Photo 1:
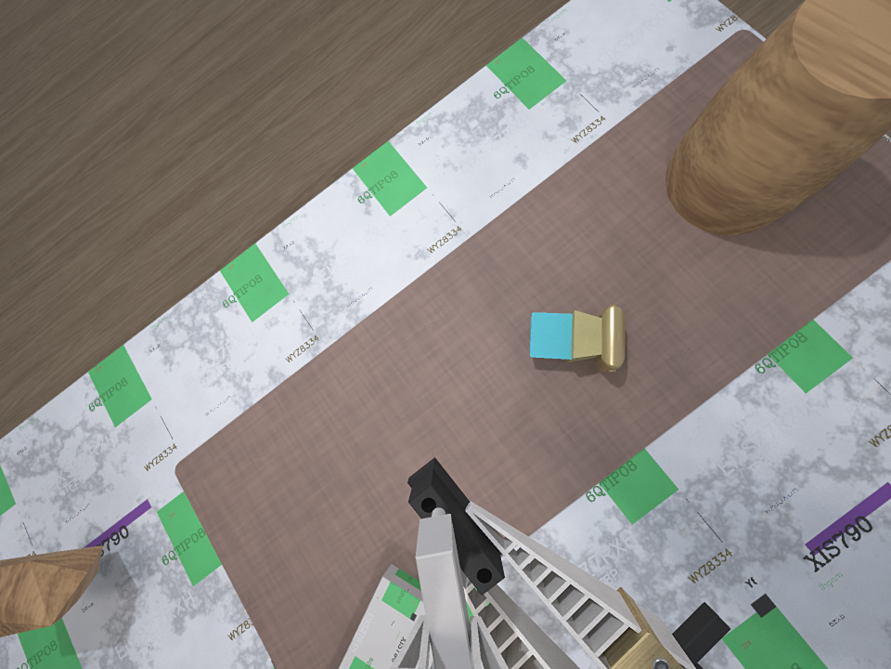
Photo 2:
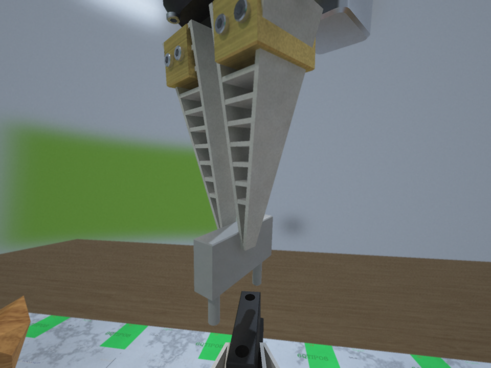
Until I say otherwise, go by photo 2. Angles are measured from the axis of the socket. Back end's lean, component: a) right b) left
a

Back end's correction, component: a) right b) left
b

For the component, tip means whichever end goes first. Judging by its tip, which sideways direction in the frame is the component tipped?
Left

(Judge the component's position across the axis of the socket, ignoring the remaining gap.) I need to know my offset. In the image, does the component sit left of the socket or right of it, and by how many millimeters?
Left of it, 3.5 mm

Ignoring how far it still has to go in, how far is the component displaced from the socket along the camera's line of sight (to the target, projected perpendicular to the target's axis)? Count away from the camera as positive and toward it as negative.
+0.9 mm

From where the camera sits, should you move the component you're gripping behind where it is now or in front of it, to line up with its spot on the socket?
In front

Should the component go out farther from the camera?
No

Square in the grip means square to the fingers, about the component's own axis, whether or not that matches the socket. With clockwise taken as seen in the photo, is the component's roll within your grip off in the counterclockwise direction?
Yes

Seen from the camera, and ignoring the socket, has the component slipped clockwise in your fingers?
No

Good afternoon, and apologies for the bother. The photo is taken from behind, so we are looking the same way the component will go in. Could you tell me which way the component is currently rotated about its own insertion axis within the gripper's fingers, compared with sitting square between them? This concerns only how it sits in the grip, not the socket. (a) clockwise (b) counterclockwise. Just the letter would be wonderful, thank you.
b

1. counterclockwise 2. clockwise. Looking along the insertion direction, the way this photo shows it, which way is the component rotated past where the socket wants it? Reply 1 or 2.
2
